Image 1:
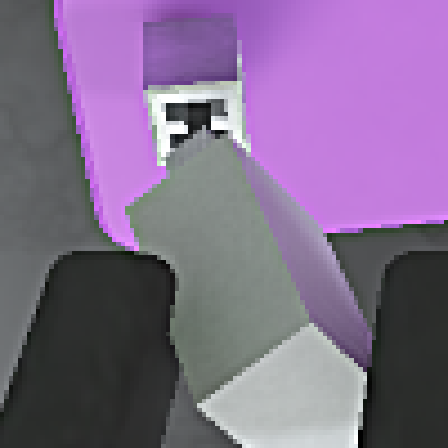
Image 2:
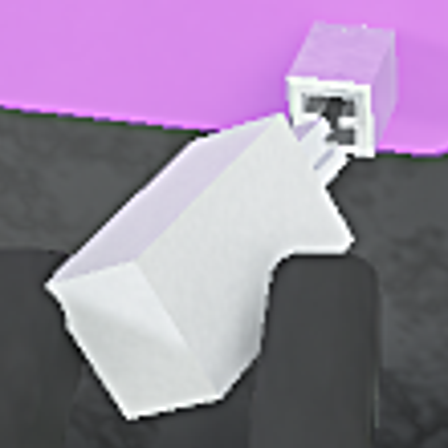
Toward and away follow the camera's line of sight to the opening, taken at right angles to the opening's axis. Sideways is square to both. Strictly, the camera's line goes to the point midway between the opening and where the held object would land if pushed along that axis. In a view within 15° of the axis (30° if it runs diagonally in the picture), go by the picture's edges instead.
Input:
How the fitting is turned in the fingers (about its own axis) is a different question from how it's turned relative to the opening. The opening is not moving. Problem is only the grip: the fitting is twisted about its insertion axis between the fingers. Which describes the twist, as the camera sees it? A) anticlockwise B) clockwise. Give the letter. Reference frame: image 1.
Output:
A
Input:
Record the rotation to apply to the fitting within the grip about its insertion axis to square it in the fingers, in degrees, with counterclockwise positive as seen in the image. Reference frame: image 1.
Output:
-29°
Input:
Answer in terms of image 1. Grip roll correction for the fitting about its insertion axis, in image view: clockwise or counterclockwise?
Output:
clockwise
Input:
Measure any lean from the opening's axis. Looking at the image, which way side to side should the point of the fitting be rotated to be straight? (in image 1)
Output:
Right
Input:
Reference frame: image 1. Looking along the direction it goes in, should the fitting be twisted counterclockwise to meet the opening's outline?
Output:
No.
